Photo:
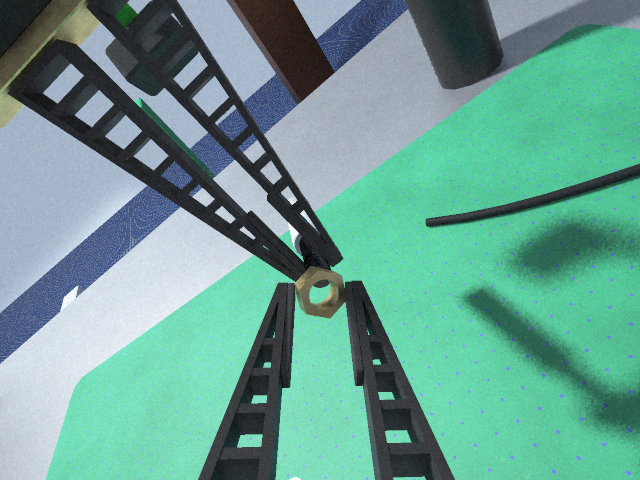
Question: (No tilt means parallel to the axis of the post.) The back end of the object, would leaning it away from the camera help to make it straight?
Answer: Yes
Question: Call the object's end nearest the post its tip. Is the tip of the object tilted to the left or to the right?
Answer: The tip is tilted to the left.
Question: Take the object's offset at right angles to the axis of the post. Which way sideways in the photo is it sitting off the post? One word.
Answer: left
